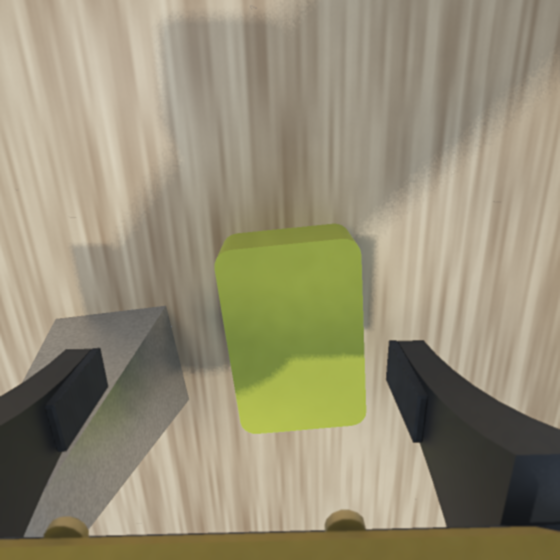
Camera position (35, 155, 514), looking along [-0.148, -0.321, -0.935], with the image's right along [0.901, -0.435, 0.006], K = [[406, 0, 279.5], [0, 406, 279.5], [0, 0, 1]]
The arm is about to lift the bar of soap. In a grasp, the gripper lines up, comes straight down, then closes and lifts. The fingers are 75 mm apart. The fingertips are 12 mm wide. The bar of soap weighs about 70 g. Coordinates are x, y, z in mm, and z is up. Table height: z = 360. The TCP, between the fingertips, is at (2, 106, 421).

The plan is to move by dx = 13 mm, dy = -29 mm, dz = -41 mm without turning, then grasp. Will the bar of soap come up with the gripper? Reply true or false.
true

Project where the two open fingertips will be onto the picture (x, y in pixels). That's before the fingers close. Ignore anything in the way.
(221, 353) and (418, 348)

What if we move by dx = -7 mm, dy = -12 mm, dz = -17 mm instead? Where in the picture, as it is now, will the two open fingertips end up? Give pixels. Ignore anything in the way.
(129, 375) and (365, 369)

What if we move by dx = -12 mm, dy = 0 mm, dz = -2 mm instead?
(70, 379) and (342, 372)

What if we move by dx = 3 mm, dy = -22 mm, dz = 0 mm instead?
(158, 423) and (423, 417)
